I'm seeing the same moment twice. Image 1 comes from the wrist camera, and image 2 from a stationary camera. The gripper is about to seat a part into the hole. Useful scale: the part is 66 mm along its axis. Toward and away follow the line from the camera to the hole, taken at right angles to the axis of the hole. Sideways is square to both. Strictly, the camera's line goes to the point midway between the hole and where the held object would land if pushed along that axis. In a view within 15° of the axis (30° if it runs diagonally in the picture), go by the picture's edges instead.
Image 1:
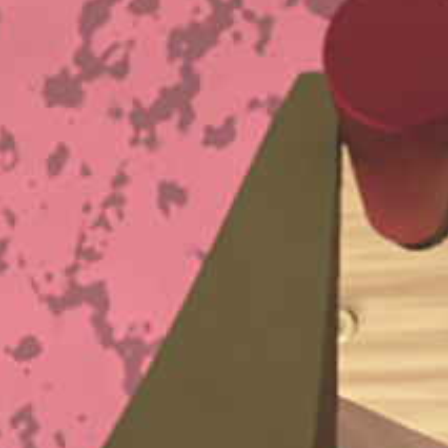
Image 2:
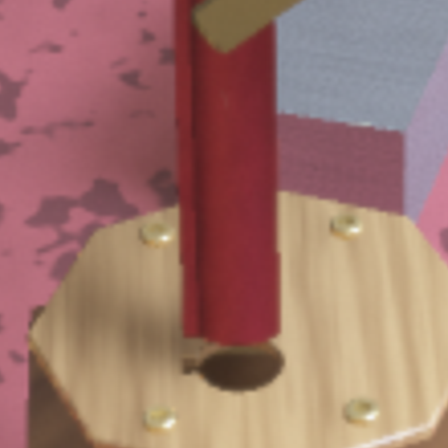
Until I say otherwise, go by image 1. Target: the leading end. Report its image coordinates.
(405, 201)

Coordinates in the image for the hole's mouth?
(419, 207)

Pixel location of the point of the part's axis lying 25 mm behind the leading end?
(404, 165)

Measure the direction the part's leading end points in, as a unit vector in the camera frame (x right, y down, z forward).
[0.02, 0.11, 0.99]

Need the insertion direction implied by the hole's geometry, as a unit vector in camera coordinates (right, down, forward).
[0.39, 0.11, 0.92]

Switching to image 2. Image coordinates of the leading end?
(238, 333)

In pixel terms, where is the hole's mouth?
(239, 362)

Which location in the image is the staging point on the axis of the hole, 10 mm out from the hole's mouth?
(237, 305)

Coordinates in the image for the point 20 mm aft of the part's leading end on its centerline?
(235, 188)

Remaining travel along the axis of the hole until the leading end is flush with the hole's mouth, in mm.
5 mm

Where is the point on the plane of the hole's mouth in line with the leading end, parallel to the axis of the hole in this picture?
(239, 362)

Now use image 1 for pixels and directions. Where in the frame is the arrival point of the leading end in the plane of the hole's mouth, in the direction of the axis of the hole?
(419, 207)

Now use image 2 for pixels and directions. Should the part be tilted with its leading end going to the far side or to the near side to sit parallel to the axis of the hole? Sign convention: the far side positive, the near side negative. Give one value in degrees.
21

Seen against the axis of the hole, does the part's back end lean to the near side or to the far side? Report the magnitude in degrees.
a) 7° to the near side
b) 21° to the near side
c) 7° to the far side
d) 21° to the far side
d

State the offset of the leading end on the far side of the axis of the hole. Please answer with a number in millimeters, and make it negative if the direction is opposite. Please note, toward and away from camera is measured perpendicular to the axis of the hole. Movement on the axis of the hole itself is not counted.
0

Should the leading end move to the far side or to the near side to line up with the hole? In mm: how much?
0 mm

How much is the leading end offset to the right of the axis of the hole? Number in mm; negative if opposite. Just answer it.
0
